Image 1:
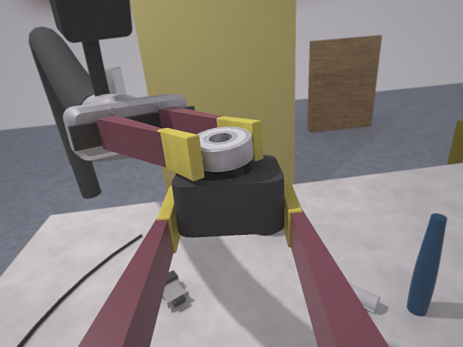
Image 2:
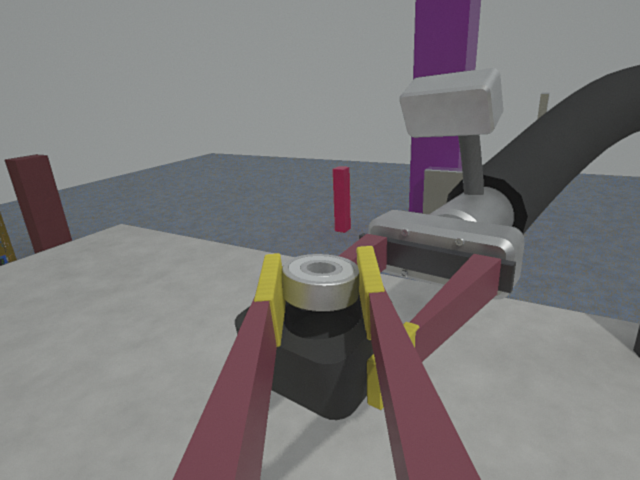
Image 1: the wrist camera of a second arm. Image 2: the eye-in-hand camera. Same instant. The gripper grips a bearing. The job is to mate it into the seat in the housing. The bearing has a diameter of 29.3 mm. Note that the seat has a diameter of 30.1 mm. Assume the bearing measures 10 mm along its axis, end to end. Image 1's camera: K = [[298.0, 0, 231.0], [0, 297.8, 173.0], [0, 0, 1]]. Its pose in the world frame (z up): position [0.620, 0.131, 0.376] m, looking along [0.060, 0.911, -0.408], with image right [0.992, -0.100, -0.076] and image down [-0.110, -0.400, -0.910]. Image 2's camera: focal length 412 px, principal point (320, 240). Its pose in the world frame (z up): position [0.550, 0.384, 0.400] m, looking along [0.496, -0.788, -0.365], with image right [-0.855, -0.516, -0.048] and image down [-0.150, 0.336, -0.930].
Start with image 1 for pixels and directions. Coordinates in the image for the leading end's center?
(223, 157)
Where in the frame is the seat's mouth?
(220, 169)
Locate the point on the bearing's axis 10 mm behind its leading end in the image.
(220, 138)
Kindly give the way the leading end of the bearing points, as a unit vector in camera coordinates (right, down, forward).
[0.12, 0.87, 0.48]
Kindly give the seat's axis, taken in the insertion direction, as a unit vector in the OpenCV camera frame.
[0.06, 0.94, 0.33]
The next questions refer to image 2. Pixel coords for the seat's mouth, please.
(322, 312)
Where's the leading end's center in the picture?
(320, 292)
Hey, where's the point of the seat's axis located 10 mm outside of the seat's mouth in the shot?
(319, 290)
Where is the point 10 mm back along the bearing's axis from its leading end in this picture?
(321, 268)
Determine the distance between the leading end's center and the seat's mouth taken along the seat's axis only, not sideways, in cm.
0.7 cm
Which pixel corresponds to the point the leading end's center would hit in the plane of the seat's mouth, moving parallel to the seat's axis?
(322, 307)
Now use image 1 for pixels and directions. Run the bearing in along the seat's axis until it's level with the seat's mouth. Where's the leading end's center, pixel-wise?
(224, 171)
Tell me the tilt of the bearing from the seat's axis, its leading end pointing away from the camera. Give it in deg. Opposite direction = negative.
10
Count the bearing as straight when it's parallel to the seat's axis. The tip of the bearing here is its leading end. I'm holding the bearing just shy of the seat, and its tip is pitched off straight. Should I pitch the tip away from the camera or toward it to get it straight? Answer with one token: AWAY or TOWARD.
TOWARD
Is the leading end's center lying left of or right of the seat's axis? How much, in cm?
Right, 0.2 cm
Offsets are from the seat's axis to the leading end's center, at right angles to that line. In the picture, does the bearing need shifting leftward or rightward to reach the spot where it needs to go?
It needs shifting leftward.
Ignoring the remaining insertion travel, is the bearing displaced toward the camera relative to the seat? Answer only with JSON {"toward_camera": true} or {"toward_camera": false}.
{"toward_camera": true}
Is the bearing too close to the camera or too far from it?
Too close
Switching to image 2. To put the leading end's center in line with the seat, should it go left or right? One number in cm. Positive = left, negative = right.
0.0
